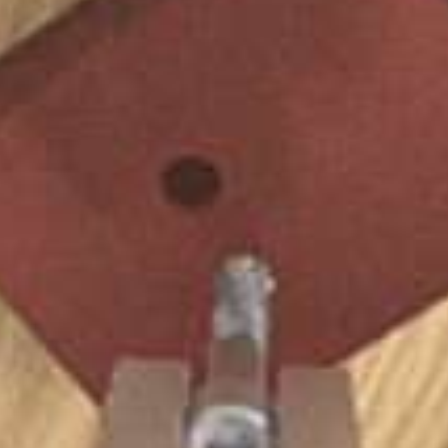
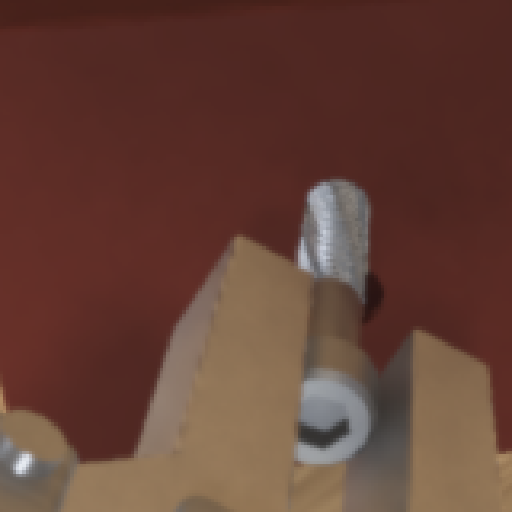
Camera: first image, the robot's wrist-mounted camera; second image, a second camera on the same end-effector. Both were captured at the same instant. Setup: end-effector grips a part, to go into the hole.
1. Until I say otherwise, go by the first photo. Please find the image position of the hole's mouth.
(190, 184)
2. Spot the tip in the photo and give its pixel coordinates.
(243, 278)
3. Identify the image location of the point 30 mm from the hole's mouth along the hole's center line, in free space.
(186, 309)
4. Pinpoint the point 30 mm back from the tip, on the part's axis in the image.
(232, 419)
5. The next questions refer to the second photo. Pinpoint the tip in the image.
(337, 206)
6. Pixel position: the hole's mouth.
(346, 295)
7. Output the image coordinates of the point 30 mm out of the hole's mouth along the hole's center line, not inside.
(315, 472)
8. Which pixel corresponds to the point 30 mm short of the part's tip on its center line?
(321, 385)
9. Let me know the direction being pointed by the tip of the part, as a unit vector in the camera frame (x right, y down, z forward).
[0.02, -0.53, 0.85]
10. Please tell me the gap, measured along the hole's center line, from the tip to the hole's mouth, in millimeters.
4.0 mm
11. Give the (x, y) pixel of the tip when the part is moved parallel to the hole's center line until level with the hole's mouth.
(341, 186)
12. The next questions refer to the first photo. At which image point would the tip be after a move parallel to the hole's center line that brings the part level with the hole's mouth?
(243, 262)
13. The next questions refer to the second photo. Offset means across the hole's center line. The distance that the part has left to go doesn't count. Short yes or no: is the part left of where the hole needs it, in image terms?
Yes
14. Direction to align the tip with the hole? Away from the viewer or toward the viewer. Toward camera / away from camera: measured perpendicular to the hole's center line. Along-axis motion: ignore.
Away
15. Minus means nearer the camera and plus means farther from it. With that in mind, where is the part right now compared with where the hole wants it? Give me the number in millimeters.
-11.4 mm
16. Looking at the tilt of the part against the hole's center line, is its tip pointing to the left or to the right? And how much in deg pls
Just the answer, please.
Left, 3°
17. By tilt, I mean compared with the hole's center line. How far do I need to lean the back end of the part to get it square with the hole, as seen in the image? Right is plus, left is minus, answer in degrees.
-3°
